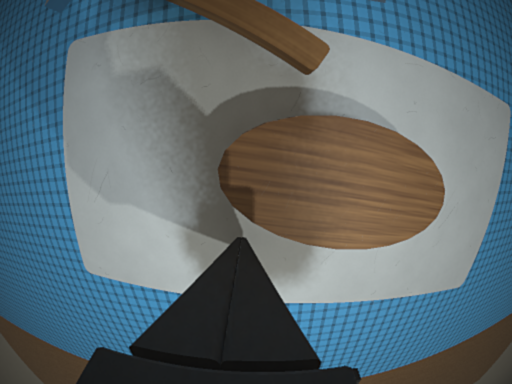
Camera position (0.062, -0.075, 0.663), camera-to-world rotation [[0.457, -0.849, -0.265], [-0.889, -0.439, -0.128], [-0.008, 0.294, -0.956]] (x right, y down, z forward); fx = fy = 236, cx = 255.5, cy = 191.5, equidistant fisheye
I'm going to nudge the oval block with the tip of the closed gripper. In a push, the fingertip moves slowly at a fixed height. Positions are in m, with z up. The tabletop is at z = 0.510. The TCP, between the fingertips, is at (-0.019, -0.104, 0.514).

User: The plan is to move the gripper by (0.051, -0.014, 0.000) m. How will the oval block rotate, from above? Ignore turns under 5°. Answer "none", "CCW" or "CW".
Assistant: CW
